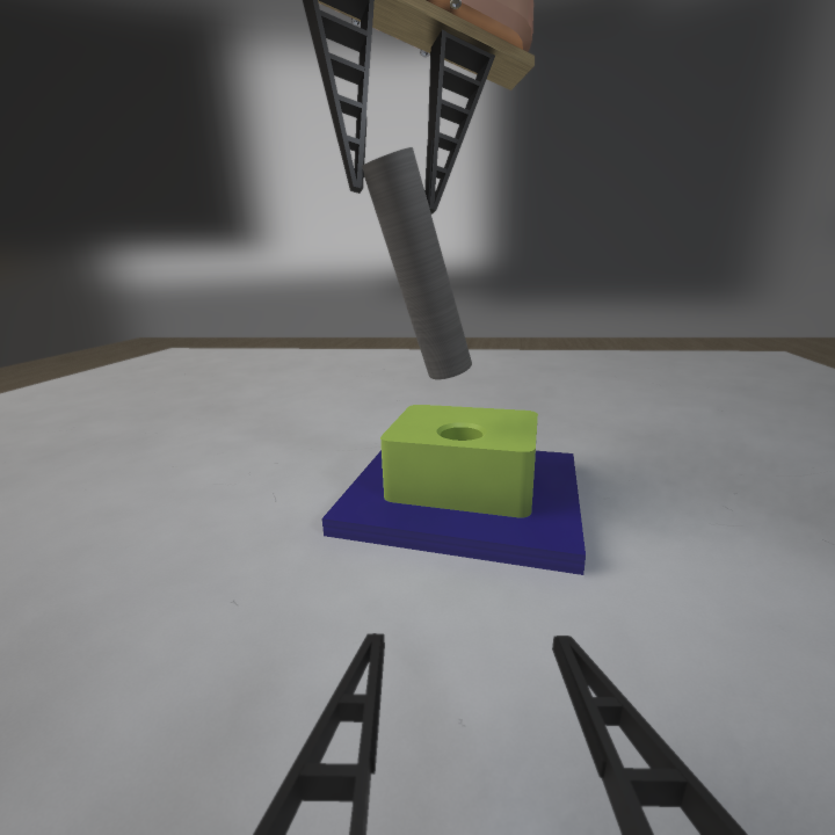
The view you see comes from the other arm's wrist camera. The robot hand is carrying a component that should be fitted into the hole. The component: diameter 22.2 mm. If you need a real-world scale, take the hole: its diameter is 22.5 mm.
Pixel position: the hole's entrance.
(461, 431)
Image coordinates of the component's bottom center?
(450, 369)
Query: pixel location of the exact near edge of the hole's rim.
(461, 439)
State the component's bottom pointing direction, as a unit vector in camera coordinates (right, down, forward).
[0.31, 0.85, 0.42]
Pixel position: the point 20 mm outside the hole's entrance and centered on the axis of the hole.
(461, 394)
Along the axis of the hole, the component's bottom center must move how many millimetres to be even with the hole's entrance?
35.0 mm
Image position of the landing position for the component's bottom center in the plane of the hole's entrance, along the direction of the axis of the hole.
(450, 434)
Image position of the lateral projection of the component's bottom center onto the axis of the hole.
(461, 366)
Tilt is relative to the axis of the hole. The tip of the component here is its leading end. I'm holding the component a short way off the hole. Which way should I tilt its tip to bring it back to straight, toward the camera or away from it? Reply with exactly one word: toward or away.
toward
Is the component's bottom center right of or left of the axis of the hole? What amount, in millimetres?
5.7 mm left
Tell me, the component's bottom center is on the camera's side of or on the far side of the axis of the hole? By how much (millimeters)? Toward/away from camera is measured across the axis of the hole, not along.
5.5 mm to the camera's side
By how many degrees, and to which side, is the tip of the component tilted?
15° to the right
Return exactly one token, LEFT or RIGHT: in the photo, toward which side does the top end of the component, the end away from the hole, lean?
LEFT
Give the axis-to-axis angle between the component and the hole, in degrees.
17
